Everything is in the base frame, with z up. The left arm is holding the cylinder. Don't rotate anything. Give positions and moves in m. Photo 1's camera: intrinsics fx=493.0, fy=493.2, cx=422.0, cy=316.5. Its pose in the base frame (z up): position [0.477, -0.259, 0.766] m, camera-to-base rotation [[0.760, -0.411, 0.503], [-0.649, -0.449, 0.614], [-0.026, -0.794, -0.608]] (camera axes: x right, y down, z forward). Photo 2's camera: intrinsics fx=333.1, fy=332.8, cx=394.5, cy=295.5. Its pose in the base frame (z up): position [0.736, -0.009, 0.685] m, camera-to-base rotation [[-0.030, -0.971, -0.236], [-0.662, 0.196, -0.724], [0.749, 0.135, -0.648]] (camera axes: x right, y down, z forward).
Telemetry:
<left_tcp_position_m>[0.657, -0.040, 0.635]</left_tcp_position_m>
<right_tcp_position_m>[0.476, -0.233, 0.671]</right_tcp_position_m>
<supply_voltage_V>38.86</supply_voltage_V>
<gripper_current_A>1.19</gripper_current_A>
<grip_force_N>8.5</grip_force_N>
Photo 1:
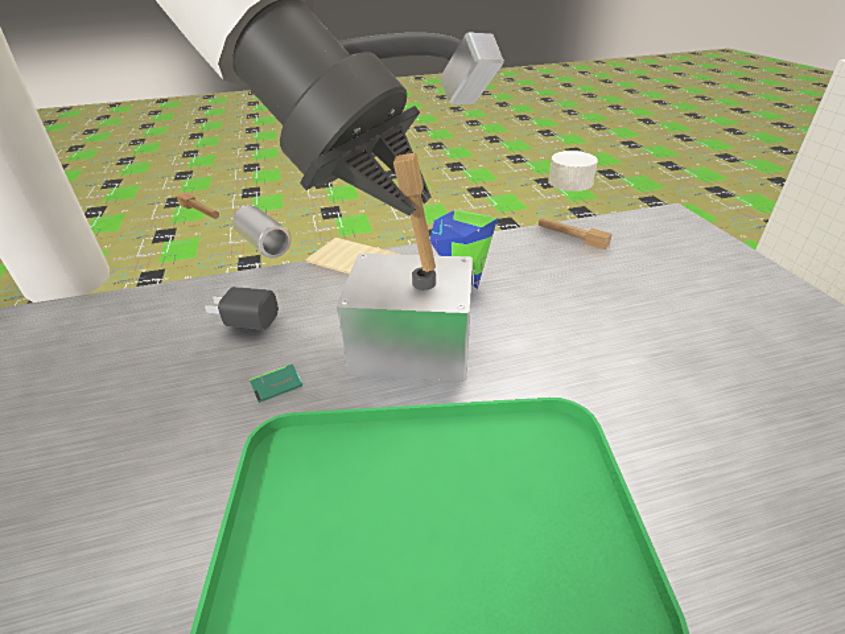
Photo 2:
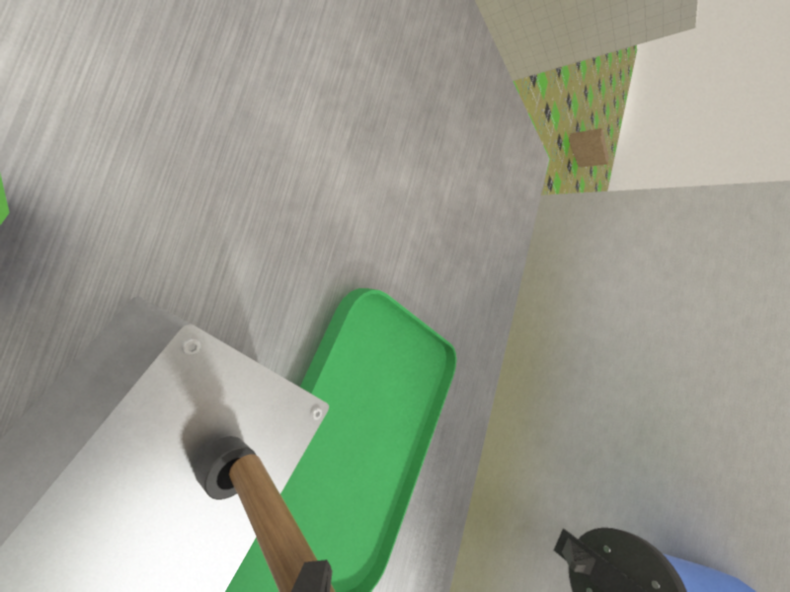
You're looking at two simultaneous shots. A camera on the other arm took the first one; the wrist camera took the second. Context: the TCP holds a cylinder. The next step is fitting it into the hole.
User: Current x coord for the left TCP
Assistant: 0.657
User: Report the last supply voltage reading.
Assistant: 38.86 V
